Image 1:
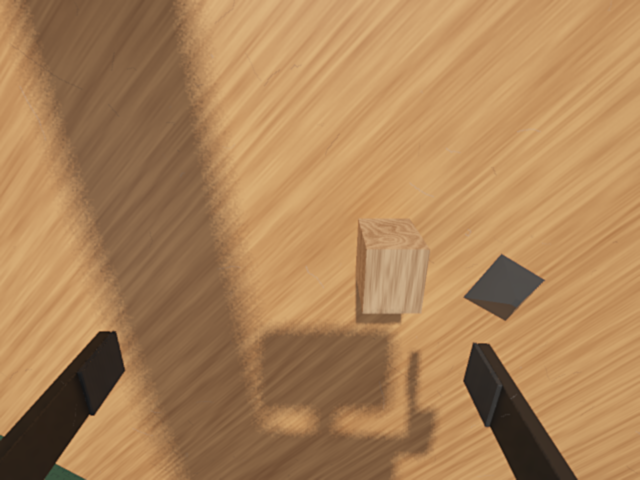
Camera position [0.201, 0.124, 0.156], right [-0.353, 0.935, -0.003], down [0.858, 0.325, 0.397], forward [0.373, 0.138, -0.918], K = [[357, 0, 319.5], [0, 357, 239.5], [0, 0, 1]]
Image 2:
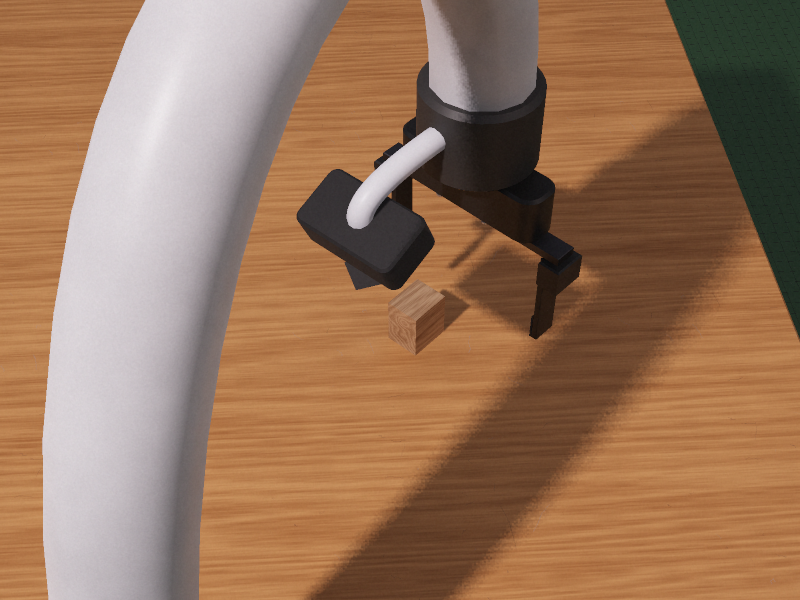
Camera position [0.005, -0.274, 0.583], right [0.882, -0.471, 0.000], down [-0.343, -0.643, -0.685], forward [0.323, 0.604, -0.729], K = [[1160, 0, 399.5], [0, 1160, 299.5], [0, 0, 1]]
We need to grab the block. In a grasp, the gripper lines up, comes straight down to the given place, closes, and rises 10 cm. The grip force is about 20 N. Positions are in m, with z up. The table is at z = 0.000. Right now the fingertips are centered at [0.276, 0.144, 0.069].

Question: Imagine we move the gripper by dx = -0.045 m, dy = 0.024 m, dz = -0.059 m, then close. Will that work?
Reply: No.
